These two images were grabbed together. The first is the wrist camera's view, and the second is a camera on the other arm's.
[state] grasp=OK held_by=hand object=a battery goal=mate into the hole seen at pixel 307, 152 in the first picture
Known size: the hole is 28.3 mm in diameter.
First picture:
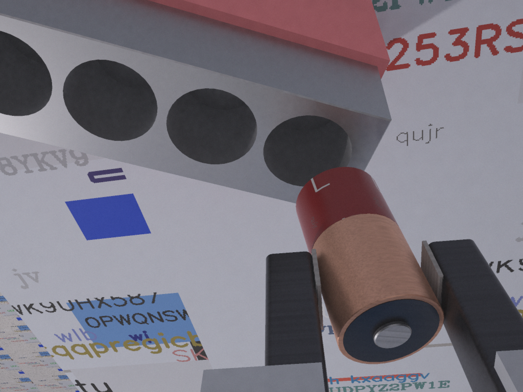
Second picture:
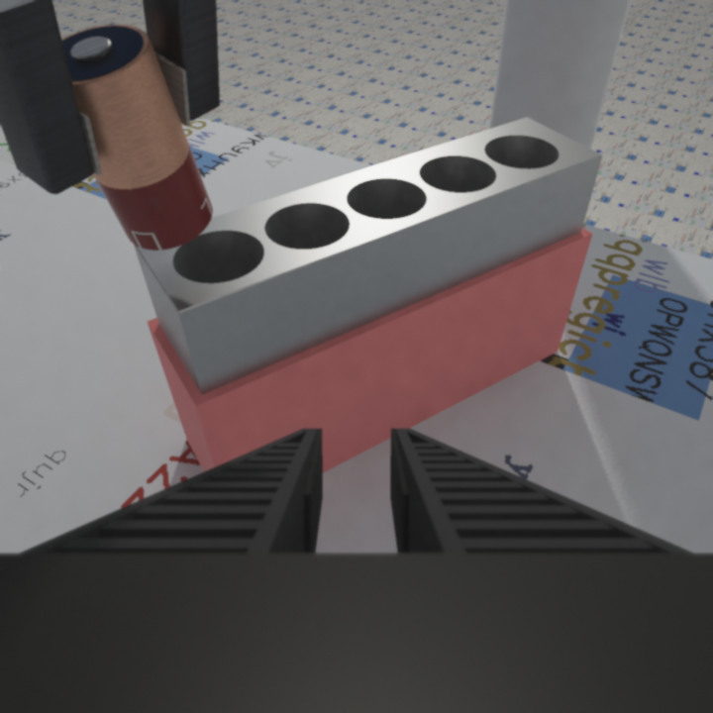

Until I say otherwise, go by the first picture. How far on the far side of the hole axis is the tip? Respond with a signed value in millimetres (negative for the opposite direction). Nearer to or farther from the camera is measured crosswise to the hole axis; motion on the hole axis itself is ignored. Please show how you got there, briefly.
The first picture: tip at (336, 200), hole at (307, 152)
The second picture: tip at (169, 219), hole at (219, 255)
Let g be the gap along the axis, d the offset away from the first picture's camera, and s the offset to the right in the first picture
s ≈ 8.0 mm
In the first picture it looks 15.1 mm out along the axis: 0.6 g + 0.8 d - 0.03 s = 15.1
In the second picture it looks 12.5 mm out along the axis: 0.83 g + 0.43 d - 0.36 s = 12.5
Solving: g = 14.1 mm, d = 8.6 mm
Answer: 8.6
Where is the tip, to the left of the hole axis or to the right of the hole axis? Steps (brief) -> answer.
Tip at (336, 200), hole at (307, 152)
Gap along the axis ≈ 14.0 mm
Pushed straight in, it lands at (333, 172)
Its miss has a component of 25.0 px to the right
Scale that way ≈ 3.11 px/mm
Offset = 25.0 / 3.11 = 8.0 mm
Answer: Right
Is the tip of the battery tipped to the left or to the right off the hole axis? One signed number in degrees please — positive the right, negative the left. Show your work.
Tip at (336, 200)
50 mm back along its center line: (391, 332)
If it were straight, that would be at (351, 340)
The difference has a component of 40.4 px to the right
At about 4.28 px/mm, that's 40.4 / 4.28 = 9.4 mm
Its rear end leans asin(9.4 / 50) = 11° that way, so its tip points to the left
Answer: -11
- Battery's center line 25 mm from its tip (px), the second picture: (136, 146)
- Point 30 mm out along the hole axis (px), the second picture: (200, 165)
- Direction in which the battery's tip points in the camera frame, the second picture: [0.10, 0.58, 0.81]
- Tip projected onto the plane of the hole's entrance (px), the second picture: (180, 259)
